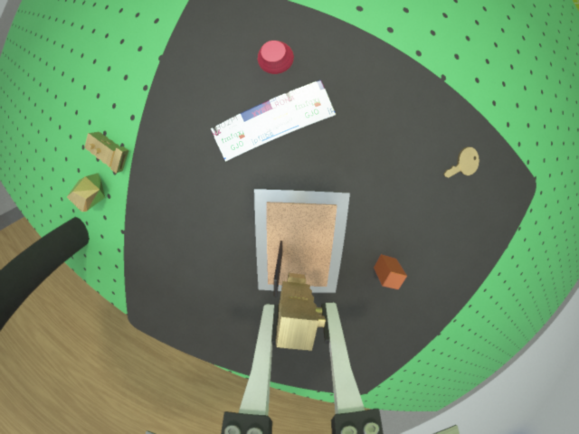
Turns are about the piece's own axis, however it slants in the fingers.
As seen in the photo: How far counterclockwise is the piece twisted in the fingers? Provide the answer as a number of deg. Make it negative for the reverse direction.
-9.8

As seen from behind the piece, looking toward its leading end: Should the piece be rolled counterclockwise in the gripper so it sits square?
yes
